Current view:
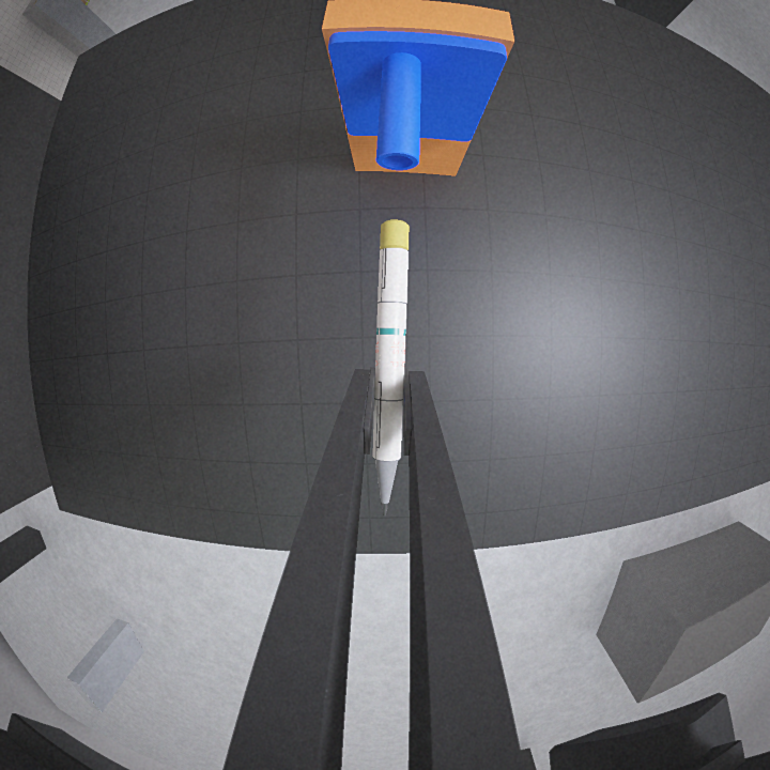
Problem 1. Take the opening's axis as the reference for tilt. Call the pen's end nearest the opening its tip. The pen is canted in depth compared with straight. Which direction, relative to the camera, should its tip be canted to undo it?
Toward the camera
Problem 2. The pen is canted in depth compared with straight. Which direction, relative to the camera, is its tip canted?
Away from the camera
